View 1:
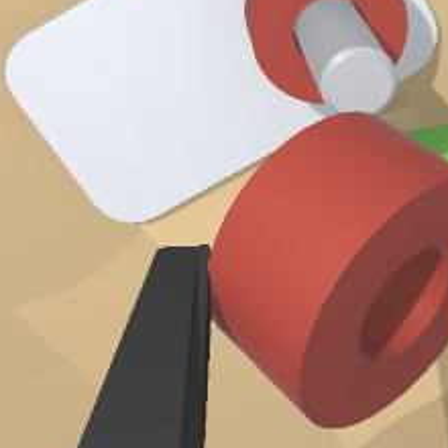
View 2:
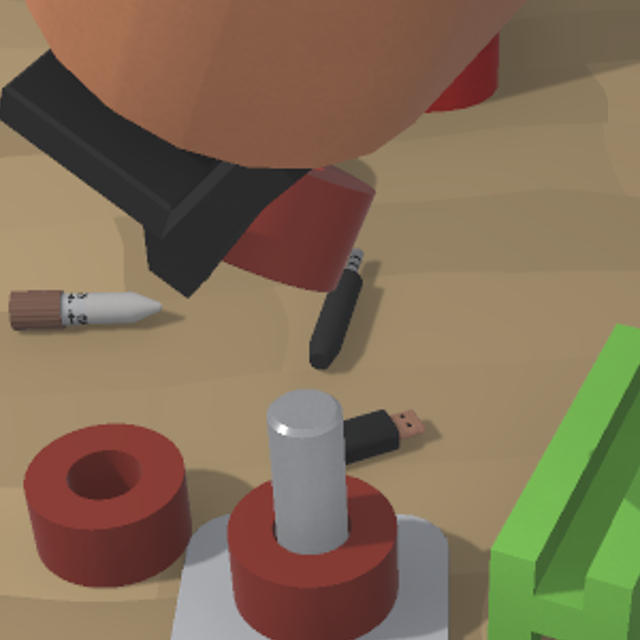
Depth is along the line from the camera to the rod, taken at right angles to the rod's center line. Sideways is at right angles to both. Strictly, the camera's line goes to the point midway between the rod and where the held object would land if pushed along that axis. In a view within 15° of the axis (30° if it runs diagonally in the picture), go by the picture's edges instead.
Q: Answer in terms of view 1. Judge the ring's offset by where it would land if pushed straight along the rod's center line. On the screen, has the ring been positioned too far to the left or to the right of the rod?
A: It has been positioned too far to the left.

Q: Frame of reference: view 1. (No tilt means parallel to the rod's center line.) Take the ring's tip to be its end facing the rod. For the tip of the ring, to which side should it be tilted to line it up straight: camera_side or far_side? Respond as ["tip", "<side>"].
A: ["tip", "far_side"]

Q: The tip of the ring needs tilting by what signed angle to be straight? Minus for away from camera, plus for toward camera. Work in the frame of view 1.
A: -22°

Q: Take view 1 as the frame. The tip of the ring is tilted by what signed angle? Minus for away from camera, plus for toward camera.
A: +22°

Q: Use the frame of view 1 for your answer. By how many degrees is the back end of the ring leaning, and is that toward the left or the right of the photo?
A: 27°, toward the right.

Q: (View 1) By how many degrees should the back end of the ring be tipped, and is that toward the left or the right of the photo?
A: 27°, toward the left.
